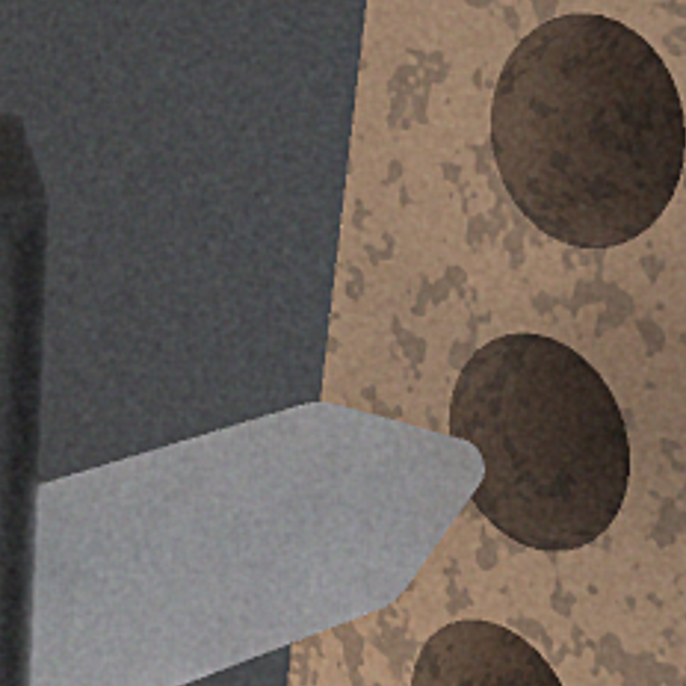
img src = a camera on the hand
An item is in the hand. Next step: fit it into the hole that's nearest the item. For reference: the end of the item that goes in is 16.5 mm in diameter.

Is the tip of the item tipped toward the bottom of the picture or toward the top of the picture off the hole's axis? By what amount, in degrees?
up, 1°
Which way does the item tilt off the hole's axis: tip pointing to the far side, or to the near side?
far side
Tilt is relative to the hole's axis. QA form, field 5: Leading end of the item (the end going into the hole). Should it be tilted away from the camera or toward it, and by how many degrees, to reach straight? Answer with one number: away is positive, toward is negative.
-2°
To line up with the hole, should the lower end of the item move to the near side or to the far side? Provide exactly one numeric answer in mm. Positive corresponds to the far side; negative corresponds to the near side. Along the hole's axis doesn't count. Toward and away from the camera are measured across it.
-2.5
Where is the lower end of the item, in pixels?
(463, 464)
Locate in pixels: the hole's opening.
(535, 442)
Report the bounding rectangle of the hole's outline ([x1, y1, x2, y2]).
[448, 333, 629, 551]
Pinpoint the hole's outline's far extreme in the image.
(456, 467)
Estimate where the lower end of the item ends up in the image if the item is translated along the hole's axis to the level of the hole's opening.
(512, 449)
